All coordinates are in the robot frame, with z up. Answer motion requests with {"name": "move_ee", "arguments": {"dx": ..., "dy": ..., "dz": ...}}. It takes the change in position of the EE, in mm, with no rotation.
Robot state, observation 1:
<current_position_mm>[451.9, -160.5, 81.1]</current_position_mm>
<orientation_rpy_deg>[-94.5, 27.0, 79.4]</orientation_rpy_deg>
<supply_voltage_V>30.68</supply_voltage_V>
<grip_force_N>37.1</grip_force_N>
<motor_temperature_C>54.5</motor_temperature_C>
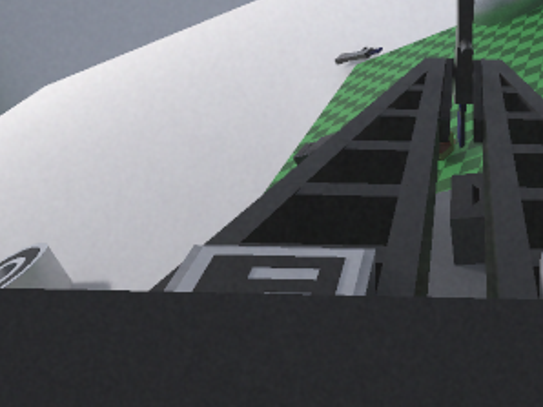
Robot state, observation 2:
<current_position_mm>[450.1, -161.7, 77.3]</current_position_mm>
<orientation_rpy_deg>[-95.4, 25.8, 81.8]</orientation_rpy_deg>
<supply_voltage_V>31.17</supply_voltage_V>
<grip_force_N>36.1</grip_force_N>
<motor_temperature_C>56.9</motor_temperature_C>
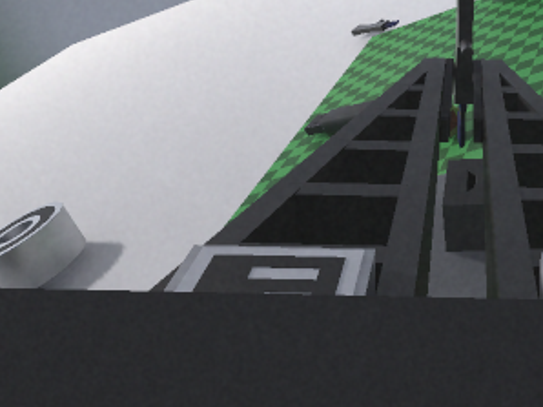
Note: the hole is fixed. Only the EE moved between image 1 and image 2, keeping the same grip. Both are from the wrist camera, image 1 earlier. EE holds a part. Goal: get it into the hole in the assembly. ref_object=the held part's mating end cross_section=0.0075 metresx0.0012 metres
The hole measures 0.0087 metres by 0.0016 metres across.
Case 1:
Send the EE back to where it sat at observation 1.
{"name": "move_ee", "arguments": {"dx": 1.8, "dy": 1.2, "dz": 3.8}}
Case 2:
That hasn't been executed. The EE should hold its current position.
{"name": "move_ee", "arguments": {"dx": 0.0, "dy": 0.0, "dz": 0.0}}
